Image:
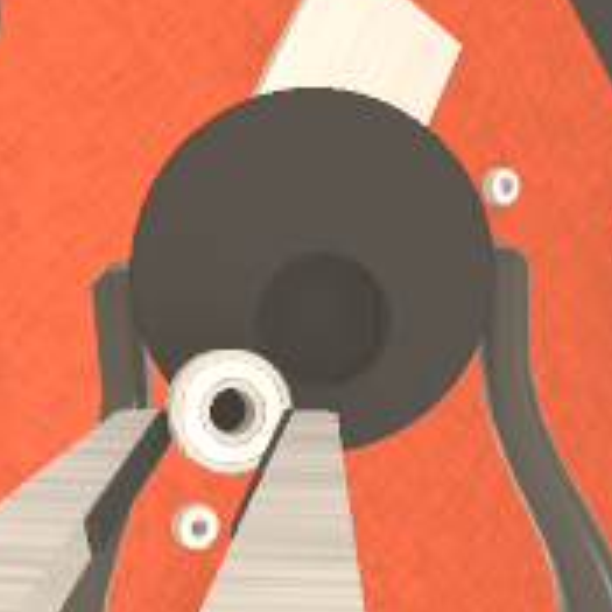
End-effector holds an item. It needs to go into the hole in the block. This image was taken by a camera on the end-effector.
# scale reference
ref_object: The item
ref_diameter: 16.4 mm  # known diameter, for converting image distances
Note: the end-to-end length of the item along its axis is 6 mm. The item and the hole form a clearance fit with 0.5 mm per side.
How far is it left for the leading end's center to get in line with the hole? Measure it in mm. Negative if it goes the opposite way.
-14.0
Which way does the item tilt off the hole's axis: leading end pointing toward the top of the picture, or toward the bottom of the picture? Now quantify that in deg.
Down, 4°
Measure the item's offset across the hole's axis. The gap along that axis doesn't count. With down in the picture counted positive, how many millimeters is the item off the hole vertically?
11.8 mm
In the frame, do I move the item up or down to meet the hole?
up
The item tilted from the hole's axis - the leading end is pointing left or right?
Left
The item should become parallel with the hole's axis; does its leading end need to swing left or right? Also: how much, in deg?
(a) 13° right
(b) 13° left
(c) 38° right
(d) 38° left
a
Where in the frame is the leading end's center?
x=224, y=409
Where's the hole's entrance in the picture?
x=323, y=321
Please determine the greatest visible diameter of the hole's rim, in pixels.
125 px
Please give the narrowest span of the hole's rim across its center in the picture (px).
123 px
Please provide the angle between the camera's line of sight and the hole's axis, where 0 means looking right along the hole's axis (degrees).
4°
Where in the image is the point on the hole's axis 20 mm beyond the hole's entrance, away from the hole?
x=330, y=329
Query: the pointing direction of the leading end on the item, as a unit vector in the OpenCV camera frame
[-0.44, 0.01, 0.90]
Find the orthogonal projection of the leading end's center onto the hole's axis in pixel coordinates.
x=323, y=321
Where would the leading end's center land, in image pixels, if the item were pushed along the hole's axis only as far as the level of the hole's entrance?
x=224, y=407
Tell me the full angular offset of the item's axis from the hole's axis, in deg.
14°
